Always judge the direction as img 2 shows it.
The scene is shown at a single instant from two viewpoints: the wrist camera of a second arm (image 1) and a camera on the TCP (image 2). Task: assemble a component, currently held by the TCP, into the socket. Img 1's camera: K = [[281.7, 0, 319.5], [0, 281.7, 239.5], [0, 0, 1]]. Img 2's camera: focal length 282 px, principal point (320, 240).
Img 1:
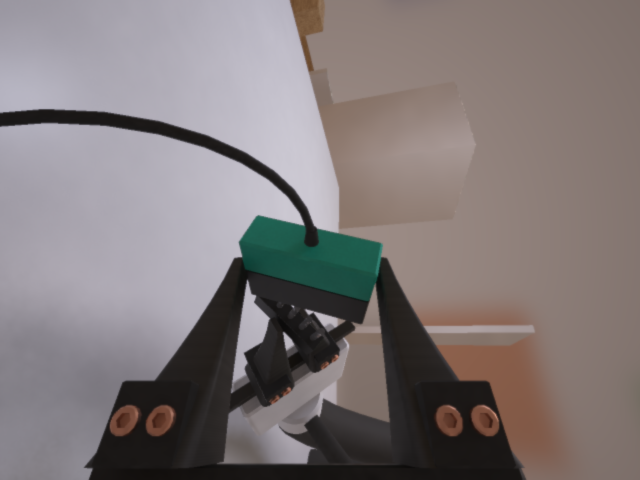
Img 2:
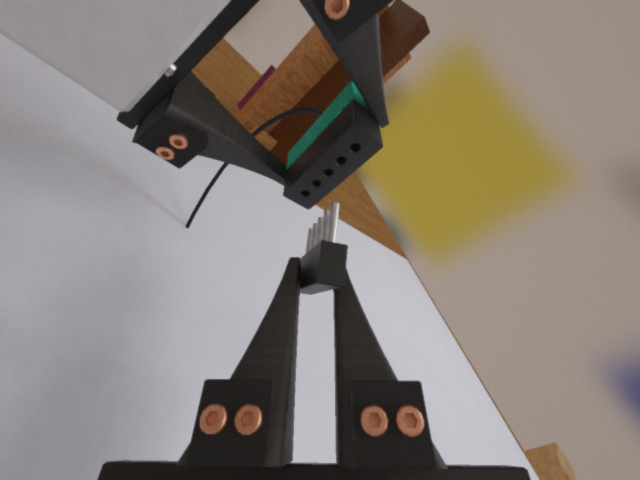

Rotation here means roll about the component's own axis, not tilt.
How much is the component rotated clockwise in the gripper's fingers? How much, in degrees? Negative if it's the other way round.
17
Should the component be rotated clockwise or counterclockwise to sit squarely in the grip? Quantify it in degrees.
Counterclockwise, 17°
